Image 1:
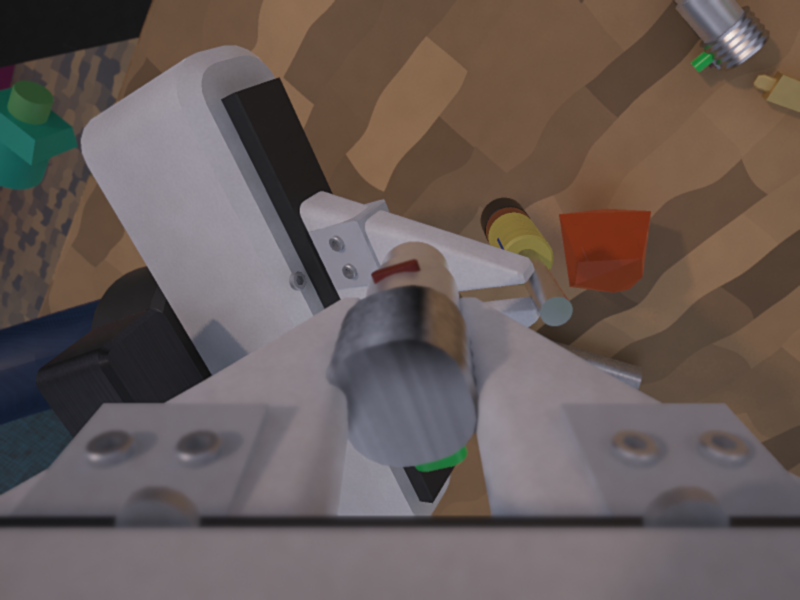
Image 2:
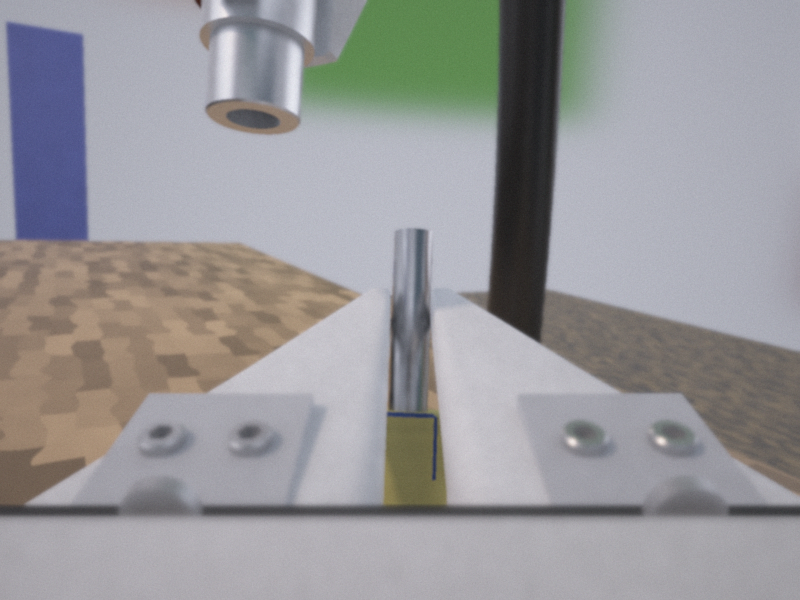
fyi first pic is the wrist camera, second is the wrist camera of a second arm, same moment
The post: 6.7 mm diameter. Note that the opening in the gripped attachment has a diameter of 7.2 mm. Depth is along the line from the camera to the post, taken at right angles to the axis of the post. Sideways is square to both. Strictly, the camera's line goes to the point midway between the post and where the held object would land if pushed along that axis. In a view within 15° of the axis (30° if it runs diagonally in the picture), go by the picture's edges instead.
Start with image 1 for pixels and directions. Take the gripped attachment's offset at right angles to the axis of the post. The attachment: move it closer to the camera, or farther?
Farther
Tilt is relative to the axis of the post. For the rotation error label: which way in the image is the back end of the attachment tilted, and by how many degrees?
Left, 3°
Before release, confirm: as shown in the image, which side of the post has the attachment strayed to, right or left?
Left
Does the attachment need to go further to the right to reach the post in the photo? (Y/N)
Y
